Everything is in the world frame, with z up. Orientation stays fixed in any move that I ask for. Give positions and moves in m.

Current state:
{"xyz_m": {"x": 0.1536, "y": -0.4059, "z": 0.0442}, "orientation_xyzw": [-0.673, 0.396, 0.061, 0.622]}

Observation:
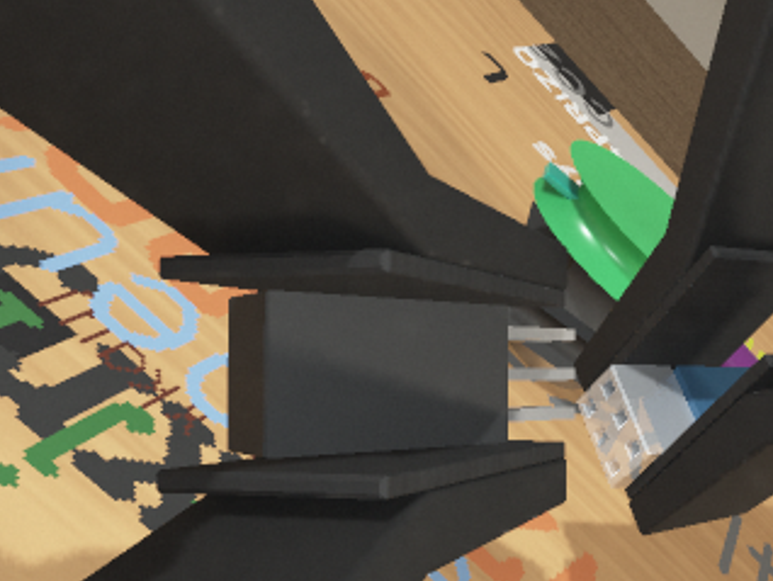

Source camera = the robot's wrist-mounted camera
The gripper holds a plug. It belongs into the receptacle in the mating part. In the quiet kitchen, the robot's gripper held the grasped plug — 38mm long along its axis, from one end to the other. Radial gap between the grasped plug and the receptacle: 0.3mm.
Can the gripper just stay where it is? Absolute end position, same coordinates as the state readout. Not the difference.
{"x": 0.1536, "y": -0.4059, "z": 0.0442}
